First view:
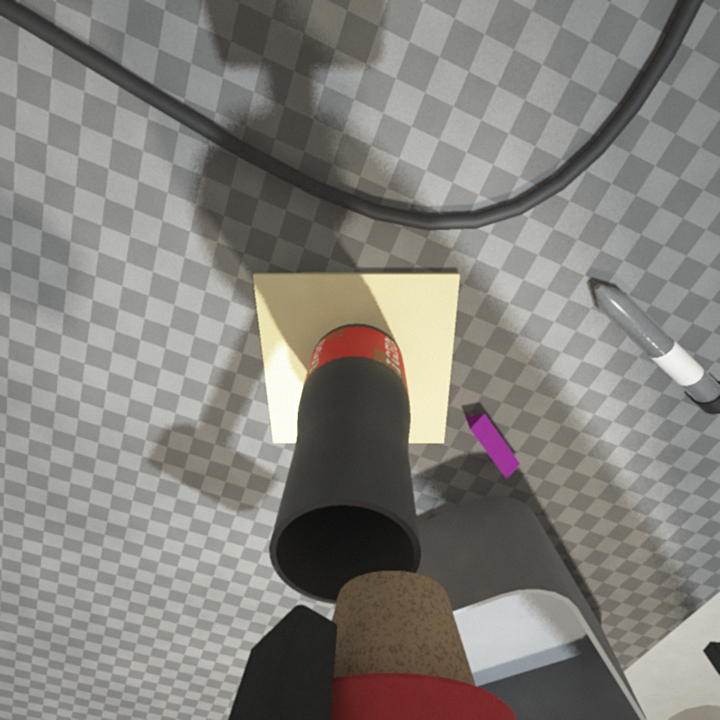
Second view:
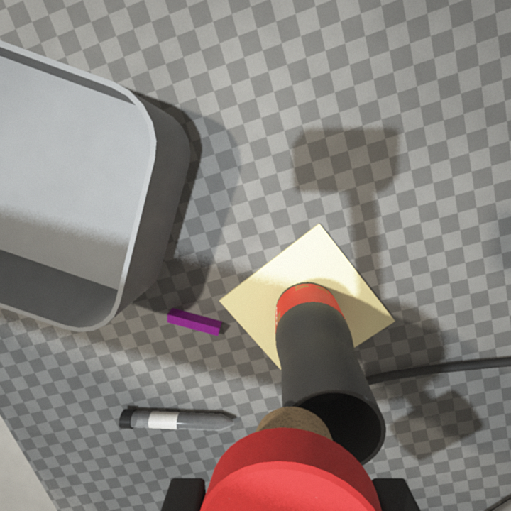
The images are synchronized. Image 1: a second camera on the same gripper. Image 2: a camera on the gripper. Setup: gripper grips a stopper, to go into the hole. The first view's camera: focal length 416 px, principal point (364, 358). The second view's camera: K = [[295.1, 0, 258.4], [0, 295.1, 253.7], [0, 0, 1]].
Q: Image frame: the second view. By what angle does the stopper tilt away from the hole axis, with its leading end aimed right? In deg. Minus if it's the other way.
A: 3

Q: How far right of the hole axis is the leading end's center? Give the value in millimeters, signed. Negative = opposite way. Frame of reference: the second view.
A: -15

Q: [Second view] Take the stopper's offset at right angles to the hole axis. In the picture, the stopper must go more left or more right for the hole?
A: More right

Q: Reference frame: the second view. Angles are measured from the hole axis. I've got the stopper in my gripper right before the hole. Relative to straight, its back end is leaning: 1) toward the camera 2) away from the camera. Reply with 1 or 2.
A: 1

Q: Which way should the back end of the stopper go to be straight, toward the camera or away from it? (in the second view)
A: Away from the camera, by 8°.
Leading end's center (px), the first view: (392, 600)
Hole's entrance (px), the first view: (345, 556)
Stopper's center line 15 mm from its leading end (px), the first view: (394, 673)
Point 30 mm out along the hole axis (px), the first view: (335, 702)
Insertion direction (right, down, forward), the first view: [0.01, -0.43, 0.90]
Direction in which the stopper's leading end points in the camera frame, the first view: [0.03, -0.56, 0.83]
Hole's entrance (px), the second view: (333, 432)
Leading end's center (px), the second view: (293, 441)
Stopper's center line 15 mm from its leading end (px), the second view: (292, 479)
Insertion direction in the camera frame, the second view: [0.06, -0.25, 0.97]
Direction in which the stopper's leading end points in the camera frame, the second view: [0.14, -0.12, 0.98]
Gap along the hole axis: 5 mm
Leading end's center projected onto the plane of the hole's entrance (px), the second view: (292, 430)
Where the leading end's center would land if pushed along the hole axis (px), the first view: (392, 582)
